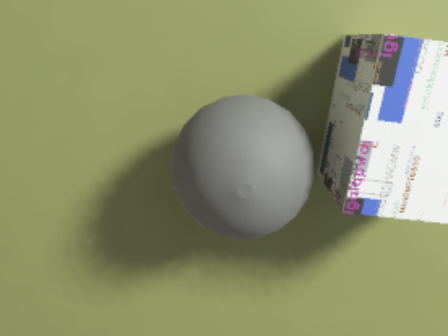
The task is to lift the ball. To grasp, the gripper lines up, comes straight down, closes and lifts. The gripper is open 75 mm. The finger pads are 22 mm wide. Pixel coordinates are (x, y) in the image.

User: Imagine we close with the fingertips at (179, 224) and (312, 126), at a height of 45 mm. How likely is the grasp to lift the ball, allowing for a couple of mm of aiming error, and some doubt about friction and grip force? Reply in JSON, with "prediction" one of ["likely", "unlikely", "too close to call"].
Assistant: {"prediction": "too close to call"}
